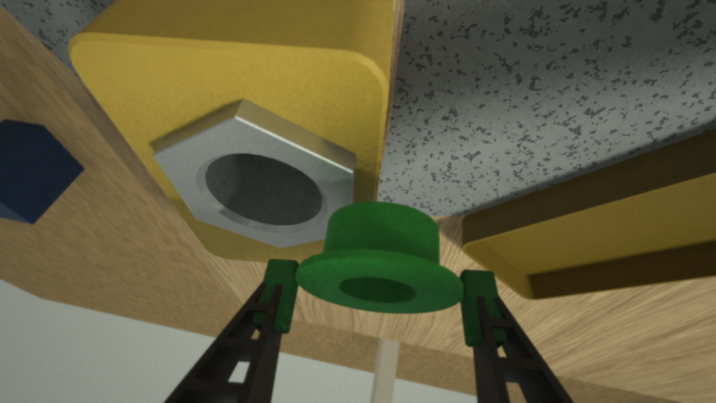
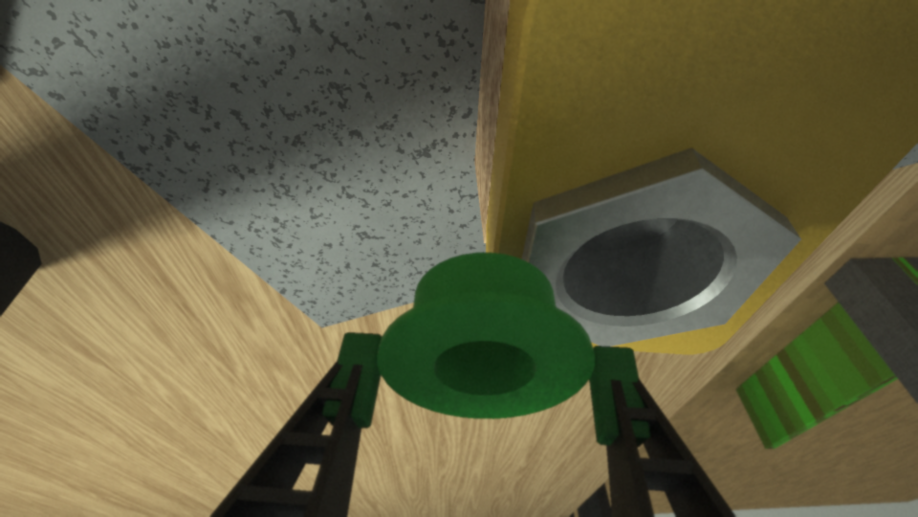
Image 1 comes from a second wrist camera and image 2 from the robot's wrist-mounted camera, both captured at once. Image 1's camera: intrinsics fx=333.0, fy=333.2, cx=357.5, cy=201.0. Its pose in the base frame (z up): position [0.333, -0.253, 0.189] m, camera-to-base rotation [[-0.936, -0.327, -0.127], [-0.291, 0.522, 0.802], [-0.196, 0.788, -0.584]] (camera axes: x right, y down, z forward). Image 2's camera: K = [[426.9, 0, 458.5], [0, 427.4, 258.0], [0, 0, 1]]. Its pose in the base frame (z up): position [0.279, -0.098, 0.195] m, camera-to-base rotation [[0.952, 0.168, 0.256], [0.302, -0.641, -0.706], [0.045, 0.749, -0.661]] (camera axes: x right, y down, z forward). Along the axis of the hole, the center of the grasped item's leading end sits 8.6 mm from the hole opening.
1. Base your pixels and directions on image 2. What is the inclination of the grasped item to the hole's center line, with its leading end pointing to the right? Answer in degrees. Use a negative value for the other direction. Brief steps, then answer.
Leading end at (483, 302)
10 mm back along its center line: (484, 338)
If it were straight, that would be at (482, 340)
The difference has a component of 2.0 px to the right
At about 4.54 px/mm, that's 2.0 / 4.54 = 0.4 mm
Its back end leans asin(0.4 / 10) = 2° that way, so its leading end points to the left
Answer: -2
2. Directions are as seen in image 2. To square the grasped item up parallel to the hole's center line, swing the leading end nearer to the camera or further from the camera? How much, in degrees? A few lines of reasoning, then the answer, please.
Leading end at (483, 302)
10 mm back along its center line: (484, 338)
If it were straight, that would be at (482, 340)
The difference has a component of 1.6 px nearer to the camera
At about 2.59 px/mm, that's 1.6 / 2.59 = 0.6 mm
Its back end leans asin(0.6 / 10) = 3° that way, so its leading end points further from the camera
Answer: 3 degrees nearer
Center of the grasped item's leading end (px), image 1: (382, 231)
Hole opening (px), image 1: (263, 199)
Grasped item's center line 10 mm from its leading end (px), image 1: (379, 263)
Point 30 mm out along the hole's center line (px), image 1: (233, 290)
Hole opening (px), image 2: (641, 280)
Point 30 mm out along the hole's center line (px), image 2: (676, 400)
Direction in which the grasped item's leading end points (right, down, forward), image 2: [0.03, -0.70, 0.72]
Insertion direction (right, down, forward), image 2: [0.06, -0.75, 0.66]
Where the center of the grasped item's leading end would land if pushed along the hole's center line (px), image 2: (484, 273)
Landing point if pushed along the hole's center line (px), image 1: (384, 207)
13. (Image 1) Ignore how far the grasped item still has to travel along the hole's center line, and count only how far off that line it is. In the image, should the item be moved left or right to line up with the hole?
Left
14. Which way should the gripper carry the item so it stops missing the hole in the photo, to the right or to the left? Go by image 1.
It should carry it to the left.
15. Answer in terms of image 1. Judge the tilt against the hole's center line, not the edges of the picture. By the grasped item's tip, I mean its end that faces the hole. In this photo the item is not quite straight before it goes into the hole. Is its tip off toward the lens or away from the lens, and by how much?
Toward the lens, 4°
